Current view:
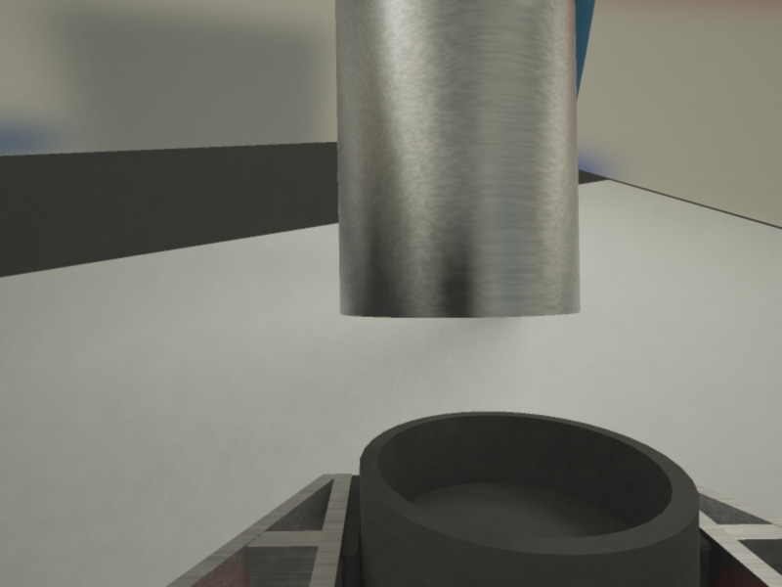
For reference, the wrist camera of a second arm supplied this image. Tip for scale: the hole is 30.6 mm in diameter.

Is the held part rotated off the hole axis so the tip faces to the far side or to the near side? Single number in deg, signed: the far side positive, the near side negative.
-1.4
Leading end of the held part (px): [454, 311]
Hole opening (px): [511, 456]
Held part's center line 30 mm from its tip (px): [450, 48]
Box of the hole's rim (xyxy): [377, 415, 671, 537]
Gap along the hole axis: 16.7 mm
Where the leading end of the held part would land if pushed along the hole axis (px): [457, 457]
